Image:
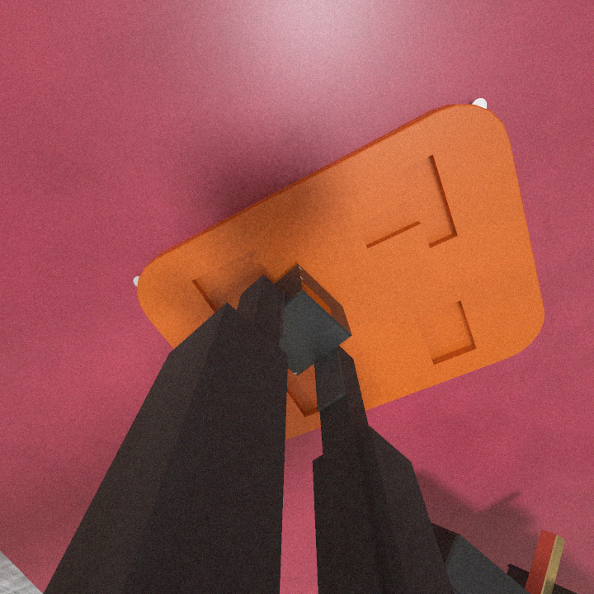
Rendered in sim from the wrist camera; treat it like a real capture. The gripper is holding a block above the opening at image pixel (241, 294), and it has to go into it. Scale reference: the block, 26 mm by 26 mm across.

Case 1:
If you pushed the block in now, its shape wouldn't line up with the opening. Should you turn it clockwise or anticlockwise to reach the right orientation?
Turn it clockwise.
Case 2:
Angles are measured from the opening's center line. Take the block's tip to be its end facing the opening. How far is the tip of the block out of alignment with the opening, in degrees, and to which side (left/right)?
2.9 degrees, left
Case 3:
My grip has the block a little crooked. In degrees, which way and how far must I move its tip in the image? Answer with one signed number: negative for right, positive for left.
-2.9°
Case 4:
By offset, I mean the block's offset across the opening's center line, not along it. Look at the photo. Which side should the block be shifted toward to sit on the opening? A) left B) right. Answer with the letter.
A
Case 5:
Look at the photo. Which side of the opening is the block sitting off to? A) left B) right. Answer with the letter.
B
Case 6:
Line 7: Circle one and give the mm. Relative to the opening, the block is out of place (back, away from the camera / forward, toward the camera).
Back, away from the camera, 0.7 mm
